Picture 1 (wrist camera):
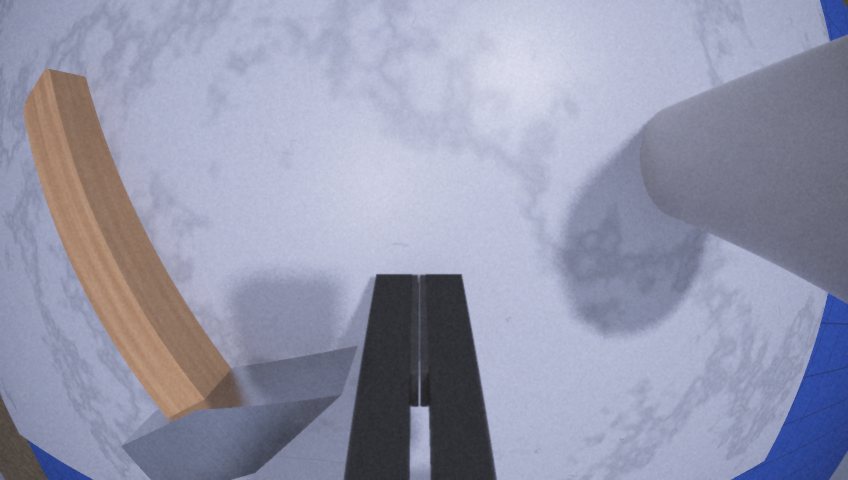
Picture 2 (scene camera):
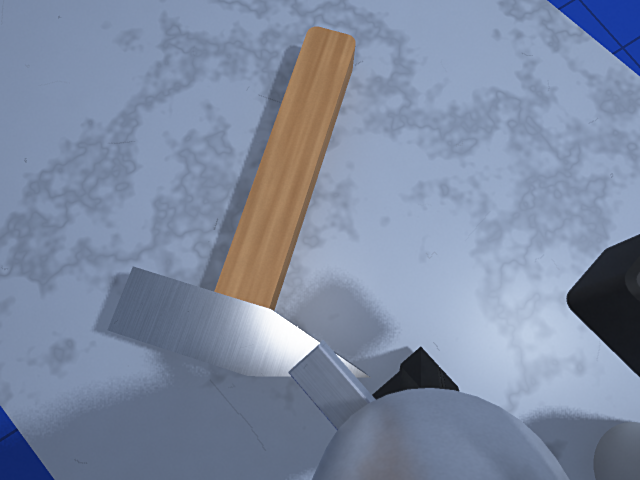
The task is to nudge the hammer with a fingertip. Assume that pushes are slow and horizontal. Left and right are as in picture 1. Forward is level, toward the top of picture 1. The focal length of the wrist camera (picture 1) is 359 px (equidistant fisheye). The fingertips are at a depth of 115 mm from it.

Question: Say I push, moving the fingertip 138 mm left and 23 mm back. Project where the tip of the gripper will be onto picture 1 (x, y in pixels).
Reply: [116, 328]

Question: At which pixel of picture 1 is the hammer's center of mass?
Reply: [202, 416]

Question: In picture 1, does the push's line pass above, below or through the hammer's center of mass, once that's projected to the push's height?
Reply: Above it

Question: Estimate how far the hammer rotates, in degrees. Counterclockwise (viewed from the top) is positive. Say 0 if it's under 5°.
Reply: 45
